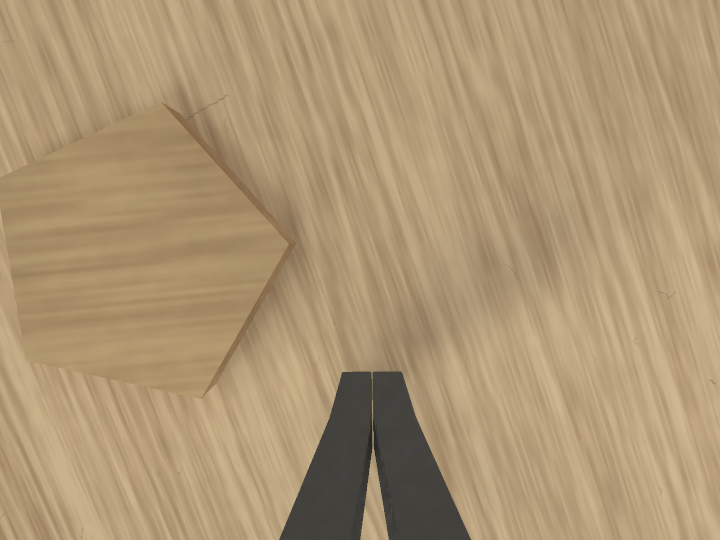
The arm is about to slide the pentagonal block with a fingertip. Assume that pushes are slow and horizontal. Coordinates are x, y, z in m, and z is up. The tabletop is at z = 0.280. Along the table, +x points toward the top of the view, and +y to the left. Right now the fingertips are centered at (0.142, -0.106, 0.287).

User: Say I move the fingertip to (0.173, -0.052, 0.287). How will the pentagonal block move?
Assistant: It slides along with almost no turn.

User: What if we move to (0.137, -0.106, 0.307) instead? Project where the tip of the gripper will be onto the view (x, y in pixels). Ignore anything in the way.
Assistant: (374, 433)

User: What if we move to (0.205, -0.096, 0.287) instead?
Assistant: (338, 170)
